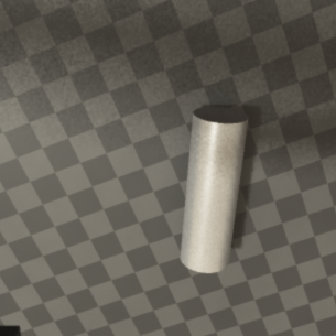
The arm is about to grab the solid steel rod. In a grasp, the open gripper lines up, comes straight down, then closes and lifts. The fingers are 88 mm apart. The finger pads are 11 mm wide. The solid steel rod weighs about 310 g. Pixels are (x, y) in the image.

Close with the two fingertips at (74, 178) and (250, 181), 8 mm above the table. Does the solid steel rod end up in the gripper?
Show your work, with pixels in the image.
Way in: clear.
The fingers overlap it by 18 mm from their tips.
Width at the pads: 25 mm
Once gripped, the pads press on it head-on.
Weight: about 310 g
Center of mass: (212, 191), 3 mm horizontally from the middle of where it's gripped
The pads can hold that.
Answer: Yes.
